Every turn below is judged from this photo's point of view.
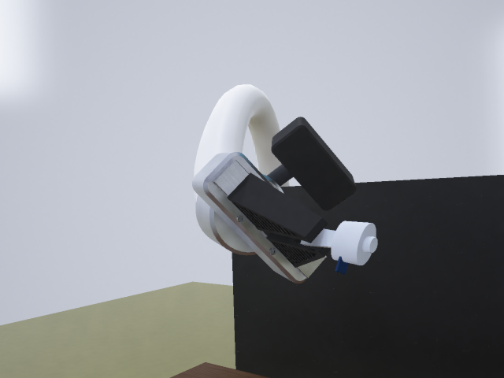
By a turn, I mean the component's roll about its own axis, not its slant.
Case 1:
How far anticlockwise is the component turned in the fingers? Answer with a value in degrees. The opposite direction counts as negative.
23.1
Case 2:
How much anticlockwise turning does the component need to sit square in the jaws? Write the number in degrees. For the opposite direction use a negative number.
-23.1
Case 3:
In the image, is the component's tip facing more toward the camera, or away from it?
toward
